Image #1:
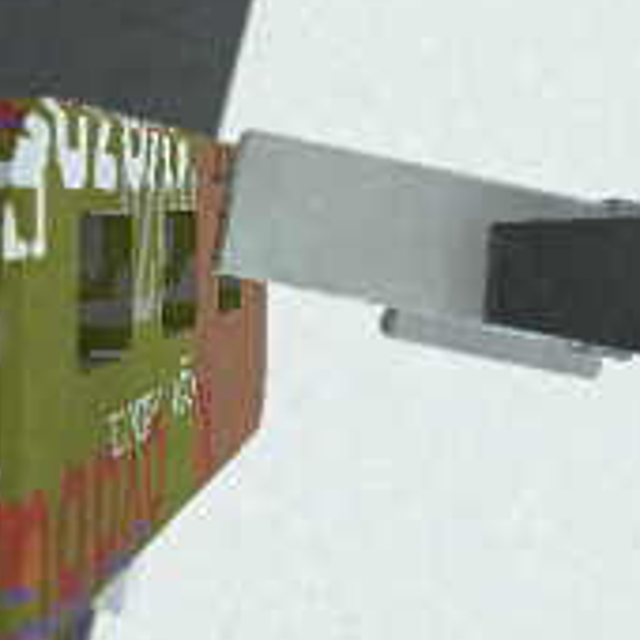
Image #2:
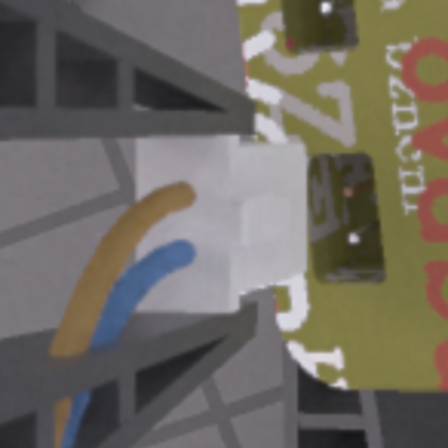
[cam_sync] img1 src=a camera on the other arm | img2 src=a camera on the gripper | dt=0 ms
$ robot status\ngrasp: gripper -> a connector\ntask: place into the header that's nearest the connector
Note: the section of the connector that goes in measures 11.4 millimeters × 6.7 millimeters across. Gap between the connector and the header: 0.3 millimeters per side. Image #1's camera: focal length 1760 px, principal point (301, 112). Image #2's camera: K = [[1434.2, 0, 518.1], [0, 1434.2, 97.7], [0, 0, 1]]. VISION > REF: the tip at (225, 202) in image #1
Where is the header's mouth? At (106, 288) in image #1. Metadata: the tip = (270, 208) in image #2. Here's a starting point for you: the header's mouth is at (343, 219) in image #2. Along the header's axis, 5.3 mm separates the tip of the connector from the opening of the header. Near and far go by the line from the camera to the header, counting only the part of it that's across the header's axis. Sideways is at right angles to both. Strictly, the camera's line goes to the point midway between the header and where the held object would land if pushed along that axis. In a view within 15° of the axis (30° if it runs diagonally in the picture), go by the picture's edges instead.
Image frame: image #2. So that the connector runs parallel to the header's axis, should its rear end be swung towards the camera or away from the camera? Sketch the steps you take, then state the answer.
Tip at (270, 208)
10 mm back along its center line: (228, 215)
If it were straight, that would be at (206, 236)
The difference has a component of 25.7 px towards the camera
At about 10.52 px/mm, that's 25.7 / 10.52 = 2.4 mm
Its rear end leans asin(2.4 / 10) = 14° that way, so its tip points away from the camera
=> Away
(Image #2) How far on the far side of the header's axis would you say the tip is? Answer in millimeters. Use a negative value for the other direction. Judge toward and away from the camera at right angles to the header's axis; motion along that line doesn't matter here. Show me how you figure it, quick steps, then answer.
Image #2: tip at (270, 208), header at (343, 219)
Image #1: tip at (225, 202), header at (106, 288)
Let g be the gap along the axis, d the offset away from image #2's camera, and s the offset downward in image #2
s ≈ -3.6 mm
In image #2 it looks 5.2 mm out along the axis: 0.51 g + 0.86 d + 0.02 s = 5.2
In image #1 it looks 5.6 mm out along the axis: 0.98 g - 0.08 d - 0.19 s = 5.6
Solving: g = 5.3 mm, d = 3.0 mm
=> 3.0
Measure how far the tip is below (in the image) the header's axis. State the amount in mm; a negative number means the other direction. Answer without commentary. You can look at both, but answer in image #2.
-3.6
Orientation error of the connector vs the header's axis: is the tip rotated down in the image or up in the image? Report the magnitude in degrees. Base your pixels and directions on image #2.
4 degrees down
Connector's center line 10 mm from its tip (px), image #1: (426, 244)
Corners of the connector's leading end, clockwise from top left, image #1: (243, 124), (212, 270), (209, 270), (235, 143)
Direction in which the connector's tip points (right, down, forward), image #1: [-0.98, -0.21, -0.05]
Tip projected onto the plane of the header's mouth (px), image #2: (299, 195)
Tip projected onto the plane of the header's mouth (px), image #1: (117, 202)
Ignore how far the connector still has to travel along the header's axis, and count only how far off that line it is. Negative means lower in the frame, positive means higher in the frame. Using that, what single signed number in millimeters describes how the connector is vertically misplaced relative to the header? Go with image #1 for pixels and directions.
+4.1 mm
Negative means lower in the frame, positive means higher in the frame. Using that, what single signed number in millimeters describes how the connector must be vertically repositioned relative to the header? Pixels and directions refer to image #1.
-4.1 mm
